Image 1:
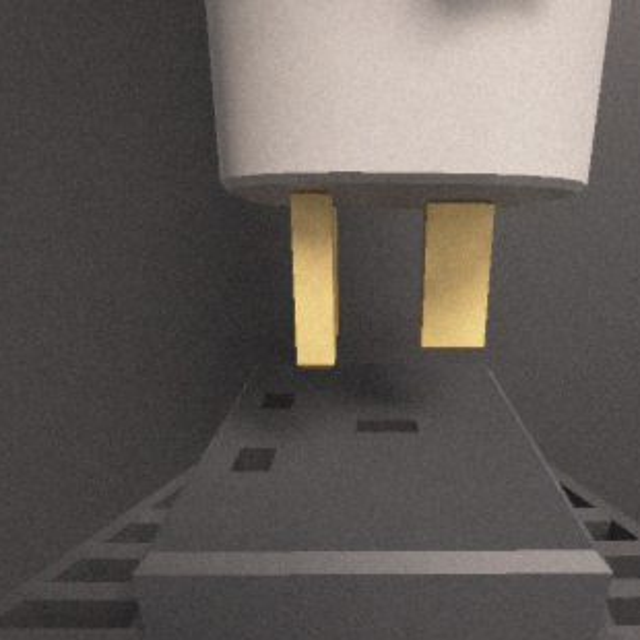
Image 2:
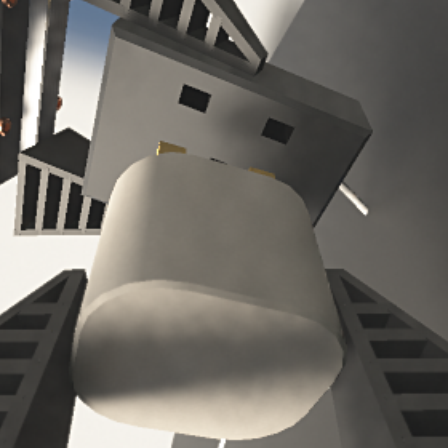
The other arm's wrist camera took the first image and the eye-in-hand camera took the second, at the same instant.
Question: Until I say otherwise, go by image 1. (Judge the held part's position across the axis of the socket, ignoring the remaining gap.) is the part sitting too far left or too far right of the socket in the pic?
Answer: too far right
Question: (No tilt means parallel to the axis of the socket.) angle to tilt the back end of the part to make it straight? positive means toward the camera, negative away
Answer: +5.3°
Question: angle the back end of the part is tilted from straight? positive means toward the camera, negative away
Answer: -5.3°
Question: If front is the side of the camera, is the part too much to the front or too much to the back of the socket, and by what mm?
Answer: Too much to the front, 1 mm.
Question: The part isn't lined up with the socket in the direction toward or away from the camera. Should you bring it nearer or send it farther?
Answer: Farther
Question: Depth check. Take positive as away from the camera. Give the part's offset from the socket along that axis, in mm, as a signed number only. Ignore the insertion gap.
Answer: -1
